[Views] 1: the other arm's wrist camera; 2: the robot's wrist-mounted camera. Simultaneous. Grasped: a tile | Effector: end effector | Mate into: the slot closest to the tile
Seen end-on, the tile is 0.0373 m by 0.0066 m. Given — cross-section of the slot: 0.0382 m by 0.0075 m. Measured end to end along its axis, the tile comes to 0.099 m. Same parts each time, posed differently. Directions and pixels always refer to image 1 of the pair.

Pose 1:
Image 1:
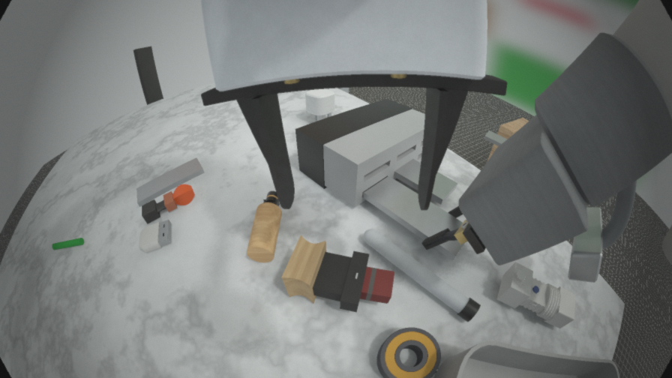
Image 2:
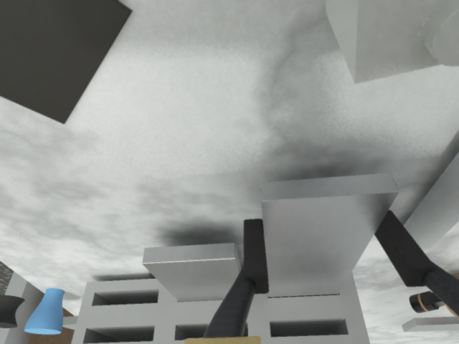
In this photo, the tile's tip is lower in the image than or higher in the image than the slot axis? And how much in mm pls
0 mm
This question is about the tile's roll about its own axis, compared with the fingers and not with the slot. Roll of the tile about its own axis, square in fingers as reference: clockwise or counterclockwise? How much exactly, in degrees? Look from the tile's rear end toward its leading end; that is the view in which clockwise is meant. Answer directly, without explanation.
0.0°
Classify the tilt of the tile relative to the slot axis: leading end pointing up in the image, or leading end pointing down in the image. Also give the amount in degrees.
up, 0.4°
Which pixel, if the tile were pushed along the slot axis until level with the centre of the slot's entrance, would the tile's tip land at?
[375, 186]

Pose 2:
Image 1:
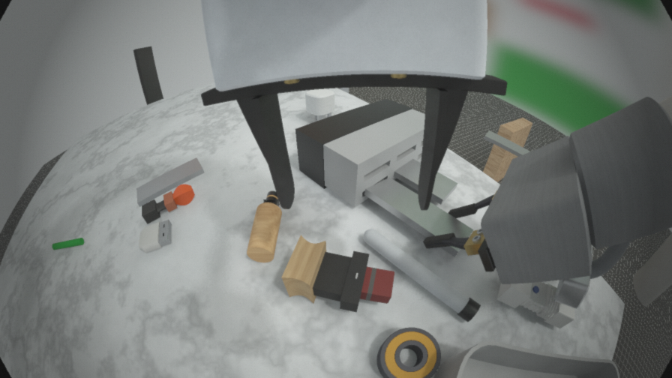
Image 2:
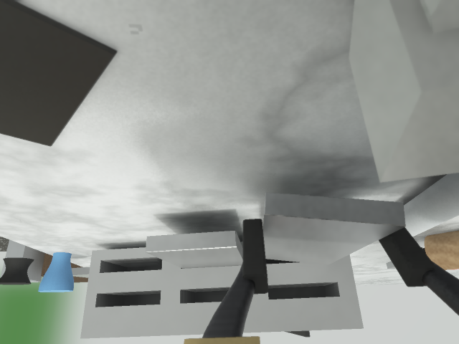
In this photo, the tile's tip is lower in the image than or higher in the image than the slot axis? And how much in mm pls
higher, 2 mm
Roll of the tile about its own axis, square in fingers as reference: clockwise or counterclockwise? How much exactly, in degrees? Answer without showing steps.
clockwise, 8.4°
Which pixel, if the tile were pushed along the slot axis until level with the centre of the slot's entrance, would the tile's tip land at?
[377, 185]
